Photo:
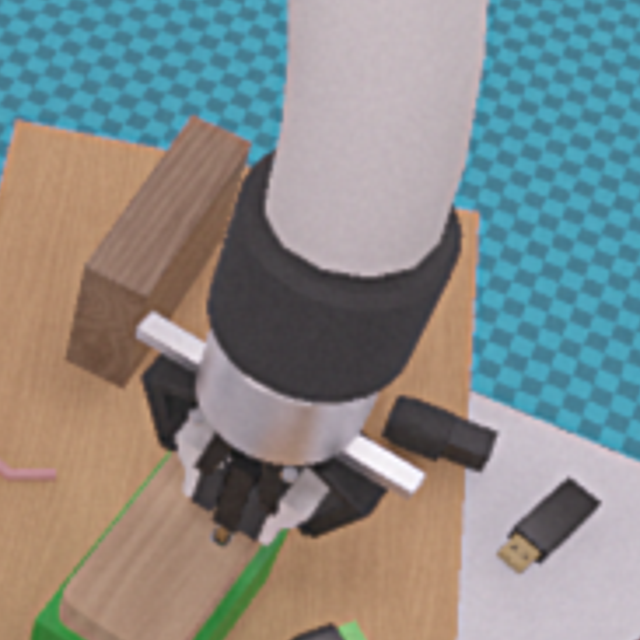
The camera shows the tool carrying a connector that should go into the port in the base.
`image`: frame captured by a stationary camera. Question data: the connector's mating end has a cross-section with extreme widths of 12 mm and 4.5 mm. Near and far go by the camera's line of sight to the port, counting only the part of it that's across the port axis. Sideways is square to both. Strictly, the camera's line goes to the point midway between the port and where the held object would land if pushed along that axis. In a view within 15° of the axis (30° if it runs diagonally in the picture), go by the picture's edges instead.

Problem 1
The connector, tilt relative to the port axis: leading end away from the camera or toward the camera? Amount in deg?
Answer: 0 degrees
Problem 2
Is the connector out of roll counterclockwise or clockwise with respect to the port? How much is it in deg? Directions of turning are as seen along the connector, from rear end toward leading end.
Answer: Unclear from this view: probably between 4 degrees clockwise and 25 degrees counterclockwise. A closer look or another angle would help.
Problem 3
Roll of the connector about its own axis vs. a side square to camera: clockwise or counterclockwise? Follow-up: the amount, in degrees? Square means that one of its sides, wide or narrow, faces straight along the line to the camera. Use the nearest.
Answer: Hard to tell from this view: probably between 35 degrees clockwise and 5 degrees clockwise. A closer look or another angle would help.
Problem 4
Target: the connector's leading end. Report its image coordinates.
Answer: (227, 528)
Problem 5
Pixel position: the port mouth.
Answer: (226, 530)
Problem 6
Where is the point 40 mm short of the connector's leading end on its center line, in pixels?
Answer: (250, 469)
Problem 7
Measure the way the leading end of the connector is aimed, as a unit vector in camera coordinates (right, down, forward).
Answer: [-0.06, 0.55, 0.83]
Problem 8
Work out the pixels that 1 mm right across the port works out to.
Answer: 2.8
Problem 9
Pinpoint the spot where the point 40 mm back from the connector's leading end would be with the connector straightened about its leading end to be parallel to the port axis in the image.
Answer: (250, 469)
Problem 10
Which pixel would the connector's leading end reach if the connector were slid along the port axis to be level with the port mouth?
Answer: (226, 530)
